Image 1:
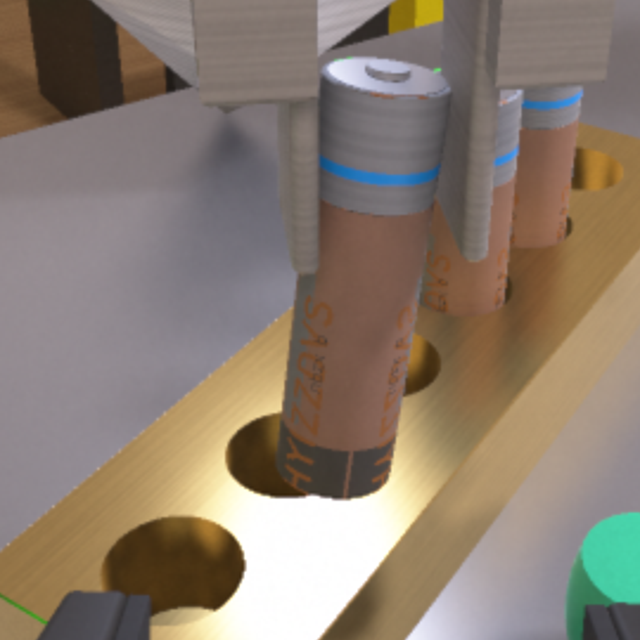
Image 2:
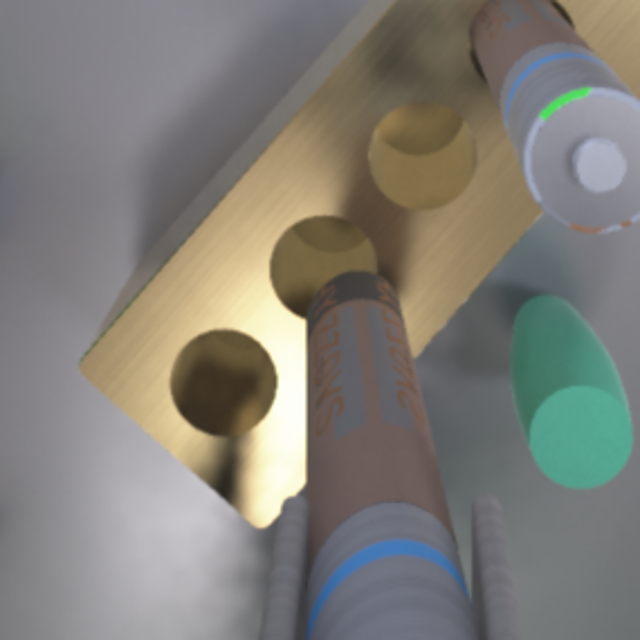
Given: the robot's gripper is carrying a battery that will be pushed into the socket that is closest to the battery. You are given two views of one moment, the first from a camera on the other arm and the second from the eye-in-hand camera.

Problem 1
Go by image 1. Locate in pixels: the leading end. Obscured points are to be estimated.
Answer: (332, 466)
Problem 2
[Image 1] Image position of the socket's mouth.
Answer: (289, 453)
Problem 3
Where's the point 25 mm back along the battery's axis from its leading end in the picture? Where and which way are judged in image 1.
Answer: (352, 329)
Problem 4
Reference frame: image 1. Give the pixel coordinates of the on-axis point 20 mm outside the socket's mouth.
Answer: (287, 356)
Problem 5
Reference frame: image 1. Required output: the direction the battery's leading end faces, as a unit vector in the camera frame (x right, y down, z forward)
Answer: [-0.12, 0.91, 0.39]
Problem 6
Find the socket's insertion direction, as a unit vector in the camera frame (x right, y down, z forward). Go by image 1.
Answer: [-0.01, 0.86, 0.51]
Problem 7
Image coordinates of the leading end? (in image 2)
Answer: (354, 320)
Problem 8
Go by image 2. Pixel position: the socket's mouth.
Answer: (323, 269)
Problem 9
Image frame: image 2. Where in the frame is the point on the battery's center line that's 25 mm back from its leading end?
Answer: (366, 428)
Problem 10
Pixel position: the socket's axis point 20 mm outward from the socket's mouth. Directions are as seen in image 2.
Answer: (310, 354)
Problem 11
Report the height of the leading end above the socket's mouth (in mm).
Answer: 3.2 mm
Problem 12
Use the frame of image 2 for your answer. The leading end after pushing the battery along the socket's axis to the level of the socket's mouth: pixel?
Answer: (355, 308)
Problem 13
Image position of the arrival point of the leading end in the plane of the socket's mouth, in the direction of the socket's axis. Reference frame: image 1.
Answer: (332, 481)
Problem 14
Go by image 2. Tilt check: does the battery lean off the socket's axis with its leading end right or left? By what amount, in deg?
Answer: Left, 7 degrees
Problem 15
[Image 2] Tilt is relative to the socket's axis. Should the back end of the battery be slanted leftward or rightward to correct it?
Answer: It should be slanted leftward.
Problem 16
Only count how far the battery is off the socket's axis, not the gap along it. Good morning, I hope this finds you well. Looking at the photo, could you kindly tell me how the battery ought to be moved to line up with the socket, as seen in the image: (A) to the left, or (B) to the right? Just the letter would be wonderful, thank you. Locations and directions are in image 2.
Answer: A
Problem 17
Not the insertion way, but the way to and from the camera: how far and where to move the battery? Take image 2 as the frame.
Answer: 6.8 mm closer to the camera
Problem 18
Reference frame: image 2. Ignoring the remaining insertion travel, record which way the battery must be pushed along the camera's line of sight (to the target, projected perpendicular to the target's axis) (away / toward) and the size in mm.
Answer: Toward, 6.8 mm
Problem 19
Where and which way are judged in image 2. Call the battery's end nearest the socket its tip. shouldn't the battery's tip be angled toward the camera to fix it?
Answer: yes
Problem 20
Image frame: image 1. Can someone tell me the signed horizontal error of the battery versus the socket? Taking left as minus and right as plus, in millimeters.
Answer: +7.0 mm
